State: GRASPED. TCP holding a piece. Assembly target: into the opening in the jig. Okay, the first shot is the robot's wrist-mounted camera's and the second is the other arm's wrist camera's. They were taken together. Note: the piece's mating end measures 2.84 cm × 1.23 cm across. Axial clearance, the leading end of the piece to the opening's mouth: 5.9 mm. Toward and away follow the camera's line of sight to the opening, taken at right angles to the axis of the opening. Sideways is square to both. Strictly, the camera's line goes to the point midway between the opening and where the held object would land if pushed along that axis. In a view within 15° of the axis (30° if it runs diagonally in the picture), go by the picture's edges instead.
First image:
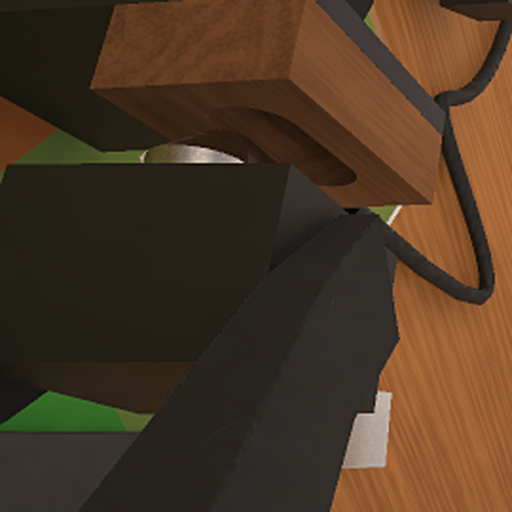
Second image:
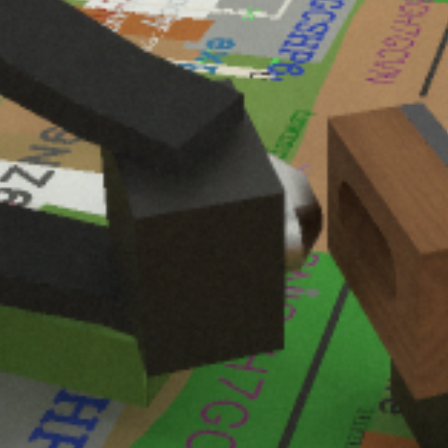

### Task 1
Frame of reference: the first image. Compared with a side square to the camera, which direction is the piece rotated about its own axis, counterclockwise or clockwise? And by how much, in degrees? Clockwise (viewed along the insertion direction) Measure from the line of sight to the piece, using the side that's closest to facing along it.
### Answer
Counterclockwise, 32°
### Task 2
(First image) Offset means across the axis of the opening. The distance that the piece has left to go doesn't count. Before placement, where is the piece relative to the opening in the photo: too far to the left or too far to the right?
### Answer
It's too far to the left.
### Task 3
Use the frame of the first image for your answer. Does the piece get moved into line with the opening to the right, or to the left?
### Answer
right
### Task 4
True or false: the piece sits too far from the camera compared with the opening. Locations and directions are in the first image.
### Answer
False
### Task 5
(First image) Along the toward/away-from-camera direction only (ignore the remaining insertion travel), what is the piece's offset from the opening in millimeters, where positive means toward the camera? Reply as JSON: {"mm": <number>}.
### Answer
{"mm": 11}
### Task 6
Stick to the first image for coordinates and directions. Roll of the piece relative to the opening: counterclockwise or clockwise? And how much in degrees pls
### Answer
Clockwise, 6°
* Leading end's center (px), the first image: (243, 151)
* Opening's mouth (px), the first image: (286, 150)
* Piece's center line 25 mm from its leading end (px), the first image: (203, 322)
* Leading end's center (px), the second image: (311, 201)
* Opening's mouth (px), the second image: (366, 241)
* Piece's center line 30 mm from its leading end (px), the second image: (145, 231)
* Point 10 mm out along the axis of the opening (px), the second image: (310, 251)
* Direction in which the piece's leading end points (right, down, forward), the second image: [0.95, -0.16, 0.26]
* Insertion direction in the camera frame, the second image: [0.95, -0.17, 0.26]
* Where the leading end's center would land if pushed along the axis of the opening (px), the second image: (343, 196)
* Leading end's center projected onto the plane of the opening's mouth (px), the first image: (251, 113)
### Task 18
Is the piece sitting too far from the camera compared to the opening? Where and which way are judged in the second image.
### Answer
Yes
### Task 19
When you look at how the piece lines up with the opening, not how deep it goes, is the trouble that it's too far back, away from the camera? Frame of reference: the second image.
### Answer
Yes
